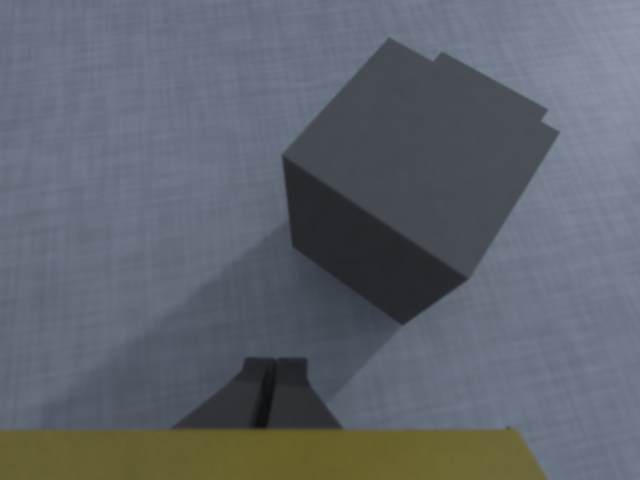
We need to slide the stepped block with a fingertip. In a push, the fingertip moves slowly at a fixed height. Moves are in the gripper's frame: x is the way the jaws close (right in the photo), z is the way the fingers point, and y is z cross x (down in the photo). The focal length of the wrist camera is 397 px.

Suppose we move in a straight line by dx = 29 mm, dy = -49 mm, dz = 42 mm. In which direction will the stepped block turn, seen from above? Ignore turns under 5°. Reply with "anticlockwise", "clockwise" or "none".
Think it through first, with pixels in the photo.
The push goes from (276, 366) to (362, 181).
In the photo, it goes mostly up.
The center of mass is at (412, 184).
The push's line passes left of the center of mass.
Pushing up, left of the center of mass, turns it clockwise.
Answer: clockwise

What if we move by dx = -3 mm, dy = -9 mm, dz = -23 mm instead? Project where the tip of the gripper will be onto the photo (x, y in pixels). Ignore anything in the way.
(256, 396)

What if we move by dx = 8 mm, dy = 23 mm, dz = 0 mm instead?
(303, 425)

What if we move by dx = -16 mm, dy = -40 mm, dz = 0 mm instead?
(213, 242)

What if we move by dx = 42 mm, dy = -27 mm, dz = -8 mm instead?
(429, 299)
